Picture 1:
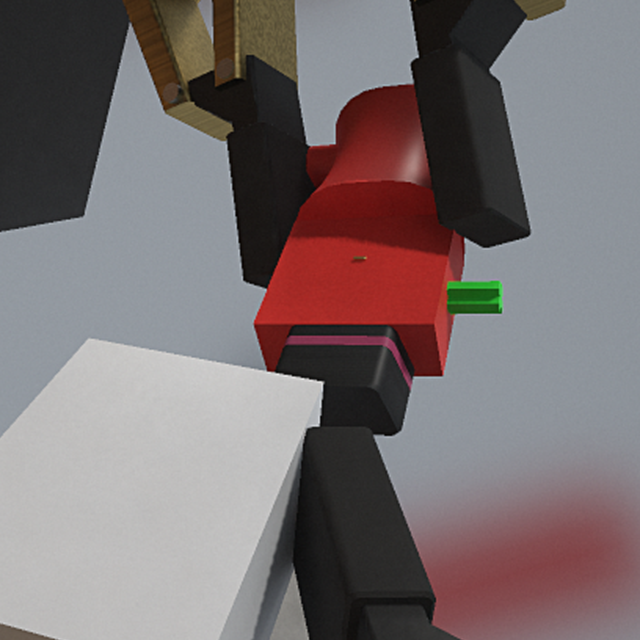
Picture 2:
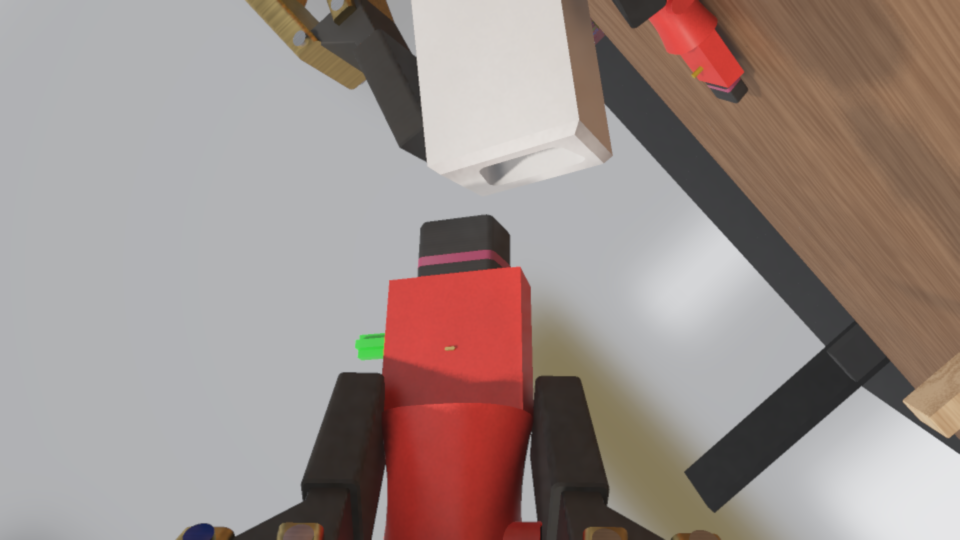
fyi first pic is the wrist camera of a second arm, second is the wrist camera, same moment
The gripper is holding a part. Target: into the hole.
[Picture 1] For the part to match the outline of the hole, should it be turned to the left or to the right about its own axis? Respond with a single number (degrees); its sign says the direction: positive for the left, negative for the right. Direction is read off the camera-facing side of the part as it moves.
-13
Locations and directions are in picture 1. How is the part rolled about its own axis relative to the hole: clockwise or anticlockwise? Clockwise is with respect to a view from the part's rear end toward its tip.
Clockwise
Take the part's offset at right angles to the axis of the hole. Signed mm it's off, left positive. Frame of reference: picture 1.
-19.2 mm
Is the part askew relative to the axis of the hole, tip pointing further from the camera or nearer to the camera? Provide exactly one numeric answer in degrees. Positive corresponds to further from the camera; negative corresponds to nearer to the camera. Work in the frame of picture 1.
14
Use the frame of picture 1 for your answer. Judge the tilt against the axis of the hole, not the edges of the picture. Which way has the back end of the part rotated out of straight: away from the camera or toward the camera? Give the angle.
Toward the camera, 14°
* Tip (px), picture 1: (328, 409)
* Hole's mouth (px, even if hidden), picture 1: (194, 418)
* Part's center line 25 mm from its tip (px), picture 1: (356, 315)
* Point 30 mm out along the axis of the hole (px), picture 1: (242, 336)
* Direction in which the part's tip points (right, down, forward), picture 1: [-0.33, 0.62, -0.72]
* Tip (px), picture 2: (462, 228)
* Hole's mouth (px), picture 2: (528, 166)
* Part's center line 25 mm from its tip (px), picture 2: (459, 320)
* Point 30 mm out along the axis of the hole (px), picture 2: (544, 286)
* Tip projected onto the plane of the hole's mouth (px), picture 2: (457, 187)
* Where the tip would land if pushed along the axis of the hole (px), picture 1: (314, 445)
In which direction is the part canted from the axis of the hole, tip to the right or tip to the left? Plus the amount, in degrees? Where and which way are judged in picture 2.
6 degrees right
